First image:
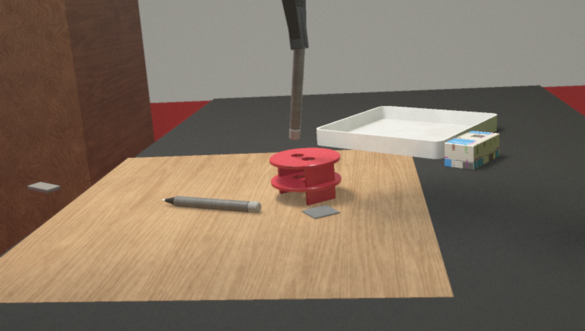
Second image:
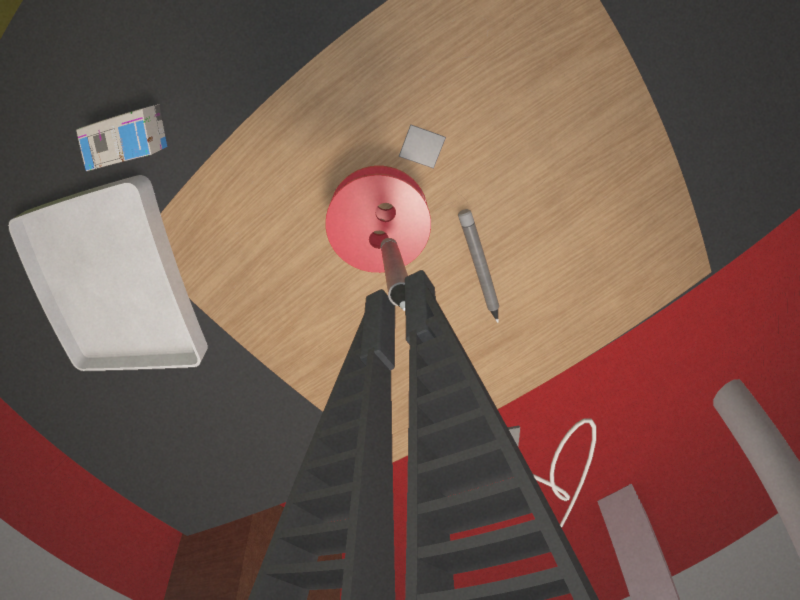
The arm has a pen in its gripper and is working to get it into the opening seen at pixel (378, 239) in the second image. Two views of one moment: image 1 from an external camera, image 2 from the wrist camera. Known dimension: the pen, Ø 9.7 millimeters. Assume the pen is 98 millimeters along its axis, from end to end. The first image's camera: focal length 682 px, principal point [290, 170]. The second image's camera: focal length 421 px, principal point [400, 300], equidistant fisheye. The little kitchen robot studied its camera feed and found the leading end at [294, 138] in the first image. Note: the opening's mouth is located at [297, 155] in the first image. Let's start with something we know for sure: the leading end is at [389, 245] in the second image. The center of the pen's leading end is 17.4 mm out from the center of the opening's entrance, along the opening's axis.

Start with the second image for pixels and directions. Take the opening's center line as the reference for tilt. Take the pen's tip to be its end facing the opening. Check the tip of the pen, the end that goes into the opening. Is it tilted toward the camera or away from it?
Away from it
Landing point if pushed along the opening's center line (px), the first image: [295, 157]
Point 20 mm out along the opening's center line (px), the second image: [378, 253]
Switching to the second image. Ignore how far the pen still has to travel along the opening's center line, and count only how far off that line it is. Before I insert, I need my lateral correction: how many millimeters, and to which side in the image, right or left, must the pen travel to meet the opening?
6.0 mm, left
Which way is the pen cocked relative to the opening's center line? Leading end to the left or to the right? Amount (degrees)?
Left, 3 degrees
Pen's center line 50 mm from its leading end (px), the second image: [395, 270]
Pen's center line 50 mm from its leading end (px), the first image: [297, 84]
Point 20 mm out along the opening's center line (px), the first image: [296, 133]
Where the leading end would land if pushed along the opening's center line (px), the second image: [388, 233]
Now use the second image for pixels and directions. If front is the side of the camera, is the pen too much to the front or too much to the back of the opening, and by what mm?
Too much to the front, 3.9 mm.
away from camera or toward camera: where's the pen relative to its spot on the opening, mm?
toward camera, 3.9 mm
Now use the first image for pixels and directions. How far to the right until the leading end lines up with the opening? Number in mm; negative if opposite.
1.6
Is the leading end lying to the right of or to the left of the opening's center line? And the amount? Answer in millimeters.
Left, 1.6 mm
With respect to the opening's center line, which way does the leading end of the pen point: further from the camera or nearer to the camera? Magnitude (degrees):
Further, 10 degrees
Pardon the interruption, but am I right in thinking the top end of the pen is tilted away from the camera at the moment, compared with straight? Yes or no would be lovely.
No
